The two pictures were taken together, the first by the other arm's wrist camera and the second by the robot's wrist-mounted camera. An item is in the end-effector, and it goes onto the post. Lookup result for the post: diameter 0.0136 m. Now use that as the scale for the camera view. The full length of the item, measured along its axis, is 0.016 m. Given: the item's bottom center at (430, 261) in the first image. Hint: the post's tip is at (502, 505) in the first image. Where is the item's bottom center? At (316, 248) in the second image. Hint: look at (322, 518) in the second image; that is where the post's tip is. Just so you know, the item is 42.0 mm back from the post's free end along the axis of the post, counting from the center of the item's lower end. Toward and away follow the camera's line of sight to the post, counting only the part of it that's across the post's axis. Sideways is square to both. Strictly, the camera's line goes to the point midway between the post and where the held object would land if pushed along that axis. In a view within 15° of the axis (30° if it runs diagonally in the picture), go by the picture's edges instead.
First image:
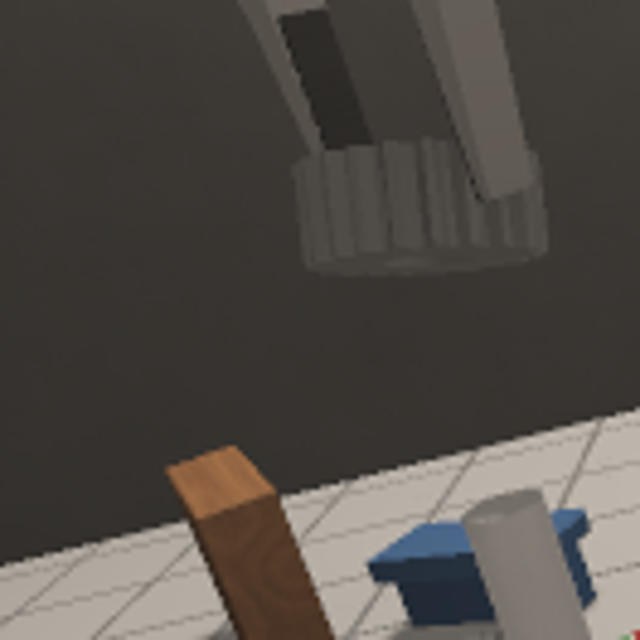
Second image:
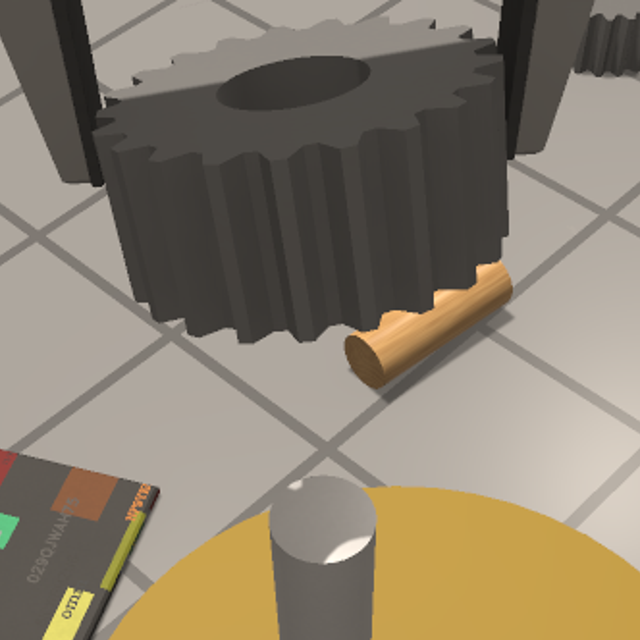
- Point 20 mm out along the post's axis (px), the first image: (462, 394)
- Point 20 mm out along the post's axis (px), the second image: (319, 414)
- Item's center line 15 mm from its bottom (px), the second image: (294, 91)
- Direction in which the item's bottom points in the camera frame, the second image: [0.15, 0.76, 0.63]
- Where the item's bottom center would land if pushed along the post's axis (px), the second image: (322, 503)
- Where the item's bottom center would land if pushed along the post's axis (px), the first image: (513, 500)

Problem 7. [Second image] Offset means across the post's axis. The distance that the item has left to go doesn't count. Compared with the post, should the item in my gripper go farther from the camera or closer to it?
It should go closer to the camera.

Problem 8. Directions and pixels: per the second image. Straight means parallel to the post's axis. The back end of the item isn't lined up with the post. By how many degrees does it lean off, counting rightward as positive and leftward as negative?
-6°

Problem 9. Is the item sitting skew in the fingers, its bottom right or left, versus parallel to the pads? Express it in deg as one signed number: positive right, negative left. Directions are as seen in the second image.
+6

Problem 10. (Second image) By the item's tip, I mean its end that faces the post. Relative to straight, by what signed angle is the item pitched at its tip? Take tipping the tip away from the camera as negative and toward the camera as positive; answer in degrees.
+18°

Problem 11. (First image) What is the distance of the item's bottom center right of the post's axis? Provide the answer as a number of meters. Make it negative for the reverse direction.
+0.0021
